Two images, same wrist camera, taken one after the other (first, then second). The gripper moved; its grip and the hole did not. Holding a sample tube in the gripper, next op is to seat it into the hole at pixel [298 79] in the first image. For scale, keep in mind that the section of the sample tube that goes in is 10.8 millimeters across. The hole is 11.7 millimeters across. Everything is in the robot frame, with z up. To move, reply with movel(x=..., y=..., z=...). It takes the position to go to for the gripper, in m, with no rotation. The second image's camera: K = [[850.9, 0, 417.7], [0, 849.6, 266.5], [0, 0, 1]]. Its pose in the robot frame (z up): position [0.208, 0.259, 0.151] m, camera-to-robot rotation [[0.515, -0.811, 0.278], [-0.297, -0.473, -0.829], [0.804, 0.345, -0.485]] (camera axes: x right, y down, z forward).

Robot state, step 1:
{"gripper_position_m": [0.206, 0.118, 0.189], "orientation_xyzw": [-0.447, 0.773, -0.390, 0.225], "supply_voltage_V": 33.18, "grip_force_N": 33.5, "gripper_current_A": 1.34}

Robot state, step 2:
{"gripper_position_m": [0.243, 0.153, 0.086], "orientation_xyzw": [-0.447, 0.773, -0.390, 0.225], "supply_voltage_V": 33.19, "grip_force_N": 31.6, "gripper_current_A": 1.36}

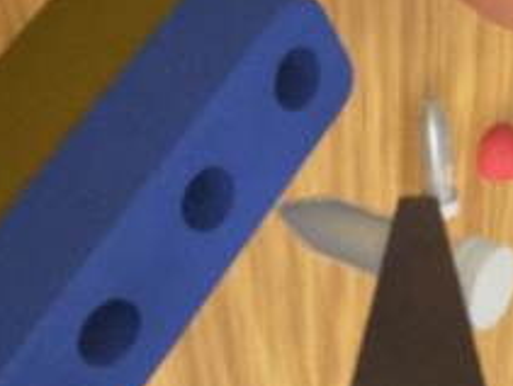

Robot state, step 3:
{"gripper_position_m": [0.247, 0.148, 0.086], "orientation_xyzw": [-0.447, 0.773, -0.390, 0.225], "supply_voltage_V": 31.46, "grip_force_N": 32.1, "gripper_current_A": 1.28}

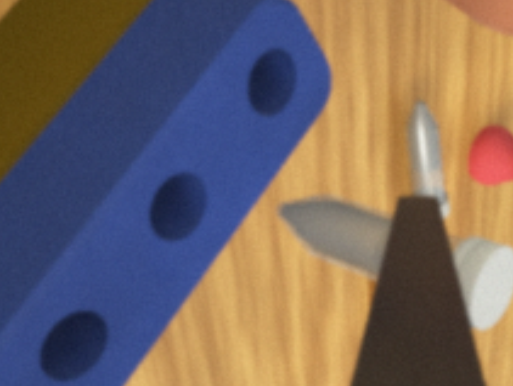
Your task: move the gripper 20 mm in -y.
movel(x=0.247, y=0.128, z=0.086)

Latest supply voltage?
31.46 V

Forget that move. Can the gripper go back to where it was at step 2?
movel(x=0.243, y=0.153, z=0.086)
